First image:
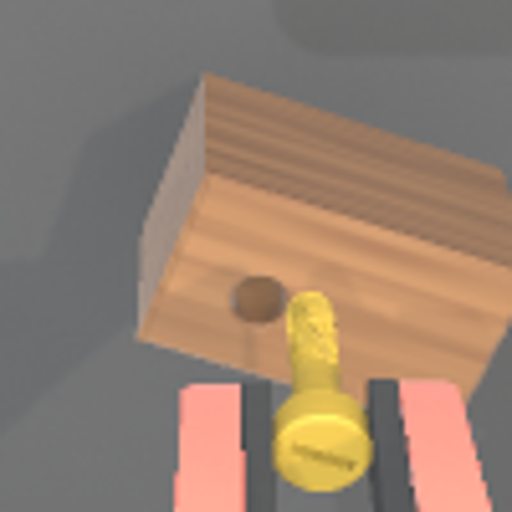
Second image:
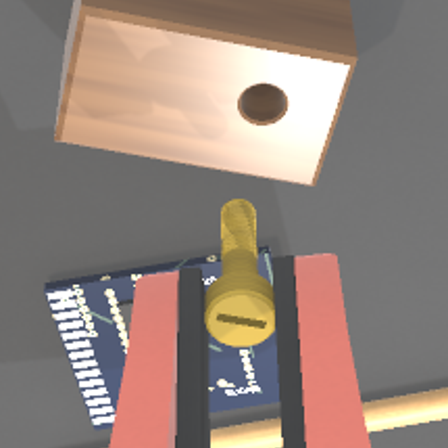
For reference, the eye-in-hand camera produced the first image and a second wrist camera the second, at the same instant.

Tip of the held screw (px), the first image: [310, 310]
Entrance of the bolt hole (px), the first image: [259, 302]
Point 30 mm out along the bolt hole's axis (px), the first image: [270, 507]
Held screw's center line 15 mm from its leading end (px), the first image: [319, 421]
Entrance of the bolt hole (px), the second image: [263, 104]
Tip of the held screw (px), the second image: [238, 212]
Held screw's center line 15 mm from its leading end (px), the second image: [240, 294]
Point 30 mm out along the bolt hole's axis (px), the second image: [272, 273]
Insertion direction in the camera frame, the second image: [-0.01, -0.63, 0.78]
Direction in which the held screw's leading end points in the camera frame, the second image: [-0.01, -0.59, 0.81]
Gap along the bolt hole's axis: 11.4 mm
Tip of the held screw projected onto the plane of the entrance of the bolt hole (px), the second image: [236, 152]
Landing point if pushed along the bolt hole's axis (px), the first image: [303, 242]
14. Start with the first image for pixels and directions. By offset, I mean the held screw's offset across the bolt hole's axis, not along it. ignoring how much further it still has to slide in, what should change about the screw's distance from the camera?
make it farther
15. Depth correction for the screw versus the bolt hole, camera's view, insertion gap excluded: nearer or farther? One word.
farther
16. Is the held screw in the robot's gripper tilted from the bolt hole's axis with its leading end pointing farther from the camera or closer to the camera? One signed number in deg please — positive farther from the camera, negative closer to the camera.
-3
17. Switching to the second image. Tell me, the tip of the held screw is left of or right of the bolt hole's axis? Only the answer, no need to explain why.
Left
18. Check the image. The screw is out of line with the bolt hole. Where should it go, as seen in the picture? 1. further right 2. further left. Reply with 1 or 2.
1
